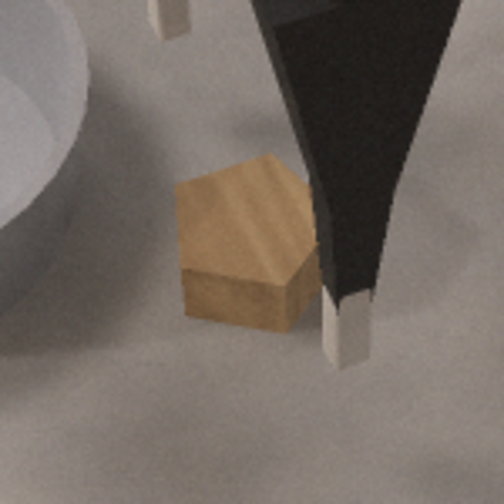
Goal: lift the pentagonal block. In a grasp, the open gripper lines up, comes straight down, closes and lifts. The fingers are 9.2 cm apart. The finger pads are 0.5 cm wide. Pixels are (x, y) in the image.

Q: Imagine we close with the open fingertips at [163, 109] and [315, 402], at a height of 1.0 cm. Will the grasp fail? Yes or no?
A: No
